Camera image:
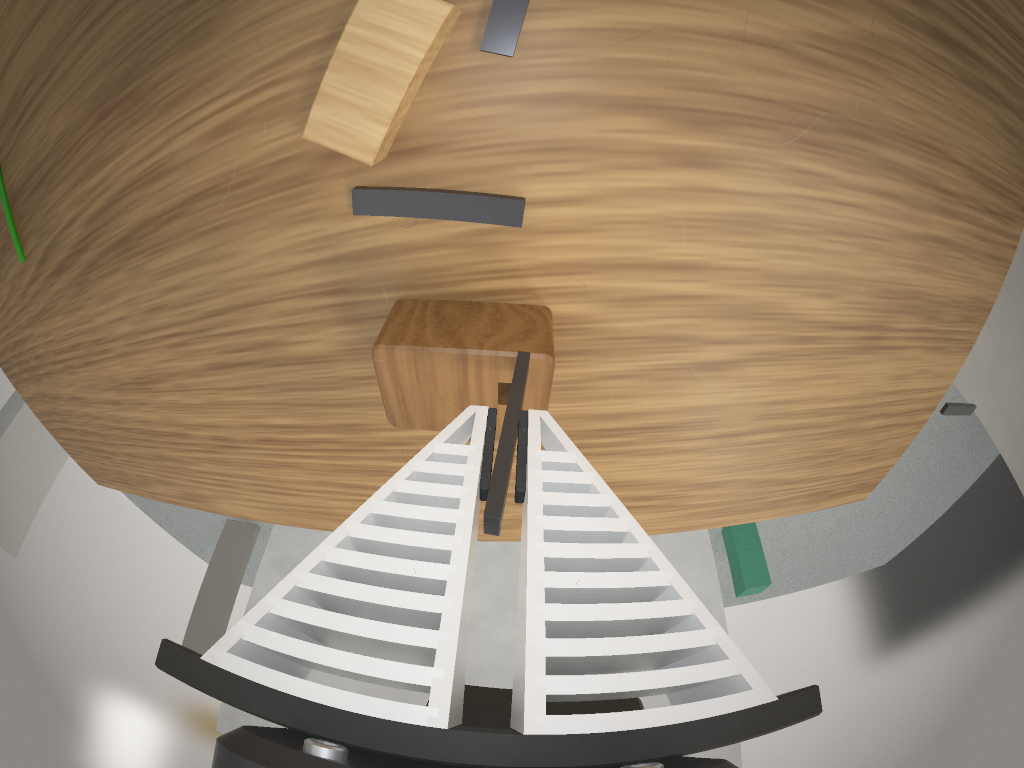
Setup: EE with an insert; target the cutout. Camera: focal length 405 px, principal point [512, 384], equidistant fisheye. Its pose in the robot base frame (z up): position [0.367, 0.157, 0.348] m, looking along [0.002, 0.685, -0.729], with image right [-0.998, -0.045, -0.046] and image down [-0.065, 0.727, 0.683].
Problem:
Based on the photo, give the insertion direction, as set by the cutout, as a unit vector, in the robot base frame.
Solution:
[0.00, 0.00, -1.00]

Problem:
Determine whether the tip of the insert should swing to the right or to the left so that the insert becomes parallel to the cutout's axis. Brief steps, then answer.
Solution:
Tip at [523, 362]
30 mm back along its center line: [505, 454]
If it were straight, that would be at [519, 455]
The difference has a component of 14.0 px to the left
At about 4.8 px/mm, that's 14.0 / 4.8 = 2.9 mm
Its tail end leans asin(2.9 / 30) = 6° that way, so its tip points to the right
Answer: Left

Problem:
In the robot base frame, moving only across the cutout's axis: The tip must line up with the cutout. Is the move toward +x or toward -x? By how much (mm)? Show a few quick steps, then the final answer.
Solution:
Move to the right ≈ -4.4 mm, along [-1.00, 0.00, 0.00]
Move further from the camera ≈ 12.4 mm, along [0.00, 1.00, 0.00]
x: -4.4 × -1.0 + 12.4 × 0.0 = 4.4 mm
Answer: 4.4 mm +x

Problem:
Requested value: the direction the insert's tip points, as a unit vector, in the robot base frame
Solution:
[-0.10, -0.01, -1.00]

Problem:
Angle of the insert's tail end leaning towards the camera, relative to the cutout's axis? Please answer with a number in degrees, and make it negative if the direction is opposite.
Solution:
0

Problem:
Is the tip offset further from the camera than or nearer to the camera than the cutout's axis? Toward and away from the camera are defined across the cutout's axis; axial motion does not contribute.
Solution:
Nearer
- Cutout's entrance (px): [505, 394]
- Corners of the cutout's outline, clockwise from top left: [498, 382], [513, 383], [512, 405], [497, 404]
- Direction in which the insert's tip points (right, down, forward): [0.14, -0.68, 0.72]
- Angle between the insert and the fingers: 6°

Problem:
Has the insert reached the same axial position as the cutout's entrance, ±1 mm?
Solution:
Yes
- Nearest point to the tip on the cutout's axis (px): [505, 395]
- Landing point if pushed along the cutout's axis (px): [523, 361]
